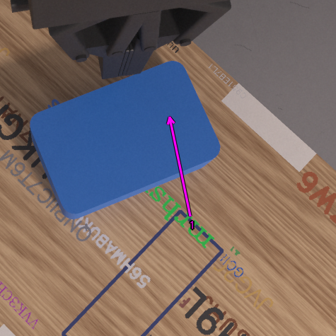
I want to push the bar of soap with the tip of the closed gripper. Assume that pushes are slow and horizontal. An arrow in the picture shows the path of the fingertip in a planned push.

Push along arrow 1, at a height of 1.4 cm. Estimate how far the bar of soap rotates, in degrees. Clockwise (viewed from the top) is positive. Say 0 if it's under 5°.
-41
